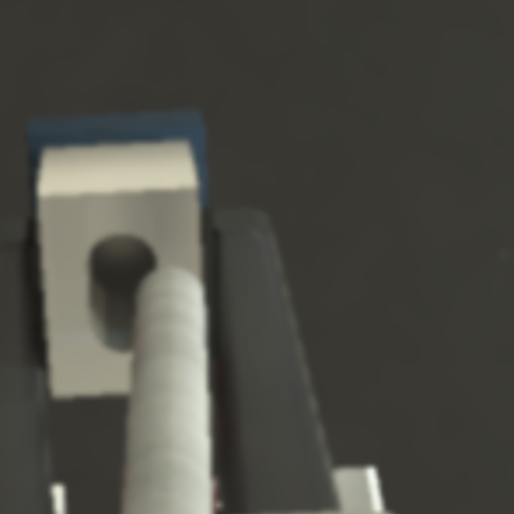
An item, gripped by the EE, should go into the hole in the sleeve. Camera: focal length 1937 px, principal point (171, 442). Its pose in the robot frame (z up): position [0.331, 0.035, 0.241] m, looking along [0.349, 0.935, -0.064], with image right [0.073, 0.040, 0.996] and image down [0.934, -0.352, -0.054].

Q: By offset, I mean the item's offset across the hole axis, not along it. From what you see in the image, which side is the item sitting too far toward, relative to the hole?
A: The right
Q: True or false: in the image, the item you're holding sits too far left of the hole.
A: False
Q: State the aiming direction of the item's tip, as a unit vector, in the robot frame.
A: [-0.02, 1.00, -0.04]
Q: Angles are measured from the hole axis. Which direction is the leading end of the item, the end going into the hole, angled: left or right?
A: right
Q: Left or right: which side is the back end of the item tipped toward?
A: Left
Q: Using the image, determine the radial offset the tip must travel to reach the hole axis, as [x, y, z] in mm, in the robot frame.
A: [2.4, -0.2, -3.3]
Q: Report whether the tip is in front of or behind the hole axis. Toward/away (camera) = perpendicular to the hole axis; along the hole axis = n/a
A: In front
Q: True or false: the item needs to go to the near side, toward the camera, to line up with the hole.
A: False
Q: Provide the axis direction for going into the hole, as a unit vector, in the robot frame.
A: [0.00, 1.00, -0.07]
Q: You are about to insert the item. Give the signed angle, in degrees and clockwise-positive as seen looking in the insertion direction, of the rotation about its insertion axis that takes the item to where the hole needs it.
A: -7°
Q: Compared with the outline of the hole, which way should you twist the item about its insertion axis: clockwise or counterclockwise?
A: Twist it counterclockwise.
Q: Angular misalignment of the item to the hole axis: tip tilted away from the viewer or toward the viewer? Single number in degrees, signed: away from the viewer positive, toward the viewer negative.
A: -1
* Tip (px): (167, 327)
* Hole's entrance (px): (123, 293)
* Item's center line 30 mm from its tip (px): (165, 481)
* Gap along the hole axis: 18.6 mm
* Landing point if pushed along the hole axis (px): (160, 263)
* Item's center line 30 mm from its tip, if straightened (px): (183, 471)
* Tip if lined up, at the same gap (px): (126, 361)
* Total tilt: 2°
